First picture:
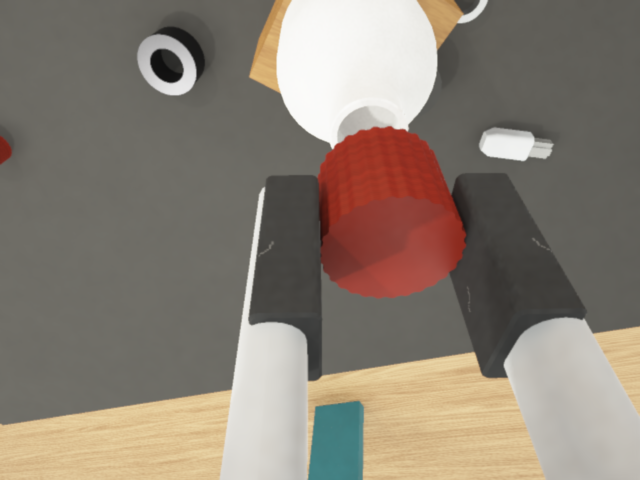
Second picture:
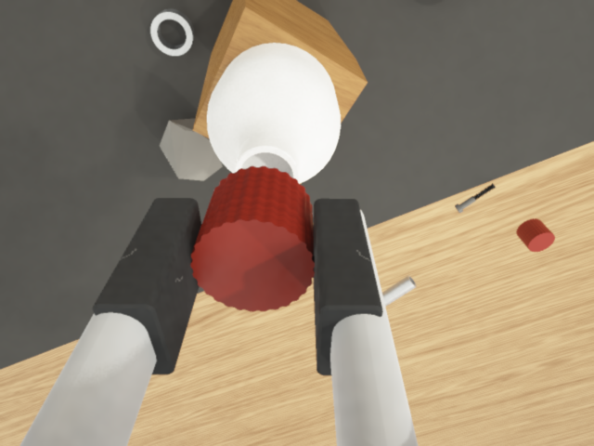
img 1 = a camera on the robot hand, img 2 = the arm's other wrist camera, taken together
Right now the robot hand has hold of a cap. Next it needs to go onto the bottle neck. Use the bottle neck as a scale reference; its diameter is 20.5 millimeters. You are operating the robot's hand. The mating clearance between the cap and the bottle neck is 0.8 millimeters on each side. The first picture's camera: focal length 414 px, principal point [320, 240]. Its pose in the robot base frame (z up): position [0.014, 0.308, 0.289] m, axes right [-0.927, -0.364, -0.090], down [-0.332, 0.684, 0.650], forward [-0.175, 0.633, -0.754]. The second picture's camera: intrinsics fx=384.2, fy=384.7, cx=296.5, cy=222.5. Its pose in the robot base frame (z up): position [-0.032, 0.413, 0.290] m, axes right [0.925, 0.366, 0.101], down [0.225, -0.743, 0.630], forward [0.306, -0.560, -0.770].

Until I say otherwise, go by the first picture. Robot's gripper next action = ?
It's lined up and straight, so slide it straight on.
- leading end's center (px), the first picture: [377, 180]
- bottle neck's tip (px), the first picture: [368, 135]
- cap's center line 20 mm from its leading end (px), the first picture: [389, 241]
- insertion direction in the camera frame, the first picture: [-0.02, -0.70, 0.72]
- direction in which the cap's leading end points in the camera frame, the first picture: [-0.02, -0.70, 0.72]
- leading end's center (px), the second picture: [261, 211]
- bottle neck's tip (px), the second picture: [266, 177]
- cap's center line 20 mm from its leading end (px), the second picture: [254, 260]
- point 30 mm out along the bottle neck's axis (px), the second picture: [258, 236]
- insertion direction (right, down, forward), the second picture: [0.01, -0.58, 0.81]
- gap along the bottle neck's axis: 19.2 mm
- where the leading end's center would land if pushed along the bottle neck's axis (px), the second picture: [266, 176]
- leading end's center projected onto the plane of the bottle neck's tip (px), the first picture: [368, 136]
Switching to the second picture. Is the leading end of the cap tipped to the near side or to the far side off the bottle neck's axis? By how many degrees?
0°
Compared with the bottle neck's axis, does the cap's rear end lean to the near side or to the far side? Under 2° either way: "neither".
neither
